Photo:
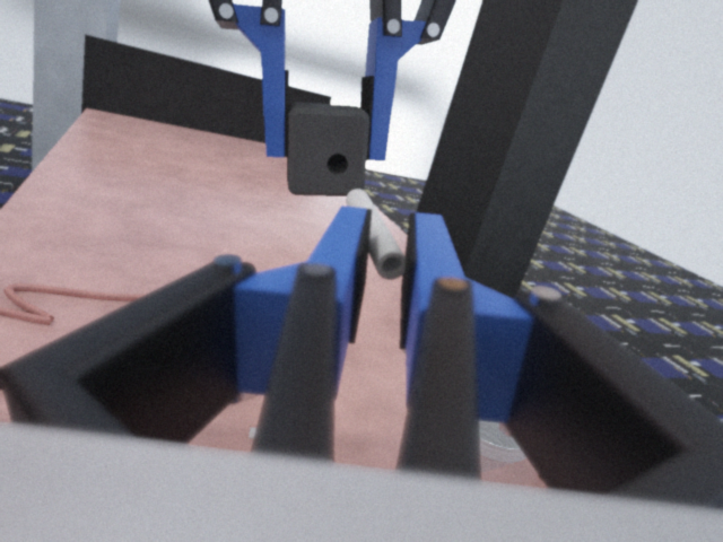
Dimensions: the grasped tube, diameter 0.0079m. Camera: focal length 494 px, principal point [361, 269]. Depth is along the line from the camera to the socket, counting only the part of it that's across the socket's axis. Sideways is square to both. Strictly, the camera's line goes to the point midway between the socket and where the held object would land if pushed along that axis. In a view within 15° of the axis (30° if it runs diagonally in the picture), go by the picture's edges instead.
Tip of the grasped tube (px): [357, 200]
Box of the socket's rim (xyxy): [327, 153, 347, 174]
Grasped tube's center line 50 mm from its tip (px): [389, 260]
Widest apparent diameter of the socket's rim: 21 px
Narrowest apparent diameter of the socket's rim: 21 px
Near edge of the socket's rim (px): [332, 155]
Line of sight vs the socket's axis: 15°
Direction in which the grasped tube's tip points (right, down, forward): [-0.17, -0.43, 0.89]
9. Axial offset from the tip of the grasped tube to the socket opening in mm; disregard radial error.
Hard to tell from nearly end-on: probably 25 to 46 mm. A look from the side would settle it.
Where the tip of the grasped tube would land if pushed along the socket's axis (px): [345, 178]
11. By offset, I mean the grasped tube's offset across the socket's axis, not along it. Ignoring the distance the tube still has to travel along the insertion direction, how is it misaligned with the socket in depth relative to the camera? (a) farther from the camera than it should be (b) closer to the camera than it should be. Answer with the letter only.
a
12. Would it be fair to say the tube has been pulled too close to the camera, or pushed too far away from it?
pushed
